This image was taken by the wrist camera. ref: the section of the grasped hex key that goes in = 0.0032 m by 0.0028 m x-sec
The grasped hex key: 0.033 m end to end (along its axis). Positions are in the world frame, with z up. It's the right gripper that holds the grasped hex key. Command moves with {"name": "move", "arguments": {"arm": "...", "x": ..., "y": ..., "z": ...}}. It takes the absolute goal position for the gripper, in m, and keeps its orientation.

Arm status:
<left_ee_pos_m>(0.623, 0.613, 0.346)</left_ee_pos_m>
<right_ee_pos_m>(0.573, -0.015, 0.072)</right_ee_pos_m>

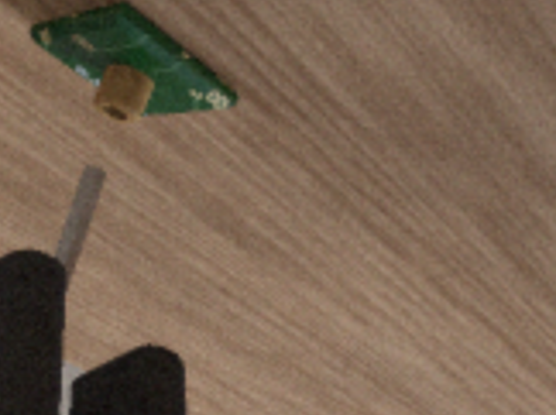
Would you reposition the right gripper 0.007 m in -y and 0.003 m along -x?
{"name": "move", "arguments": {"arm": "right", "x": 0.570, "y": -0.022, "z": 0.072}}
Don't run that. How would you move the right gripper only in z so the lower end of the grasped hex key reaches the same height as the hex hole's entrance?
{"name": "move", "arguments": {"arm": "right", "x": 0.573, "y": -0.015, "z": 0.064}}
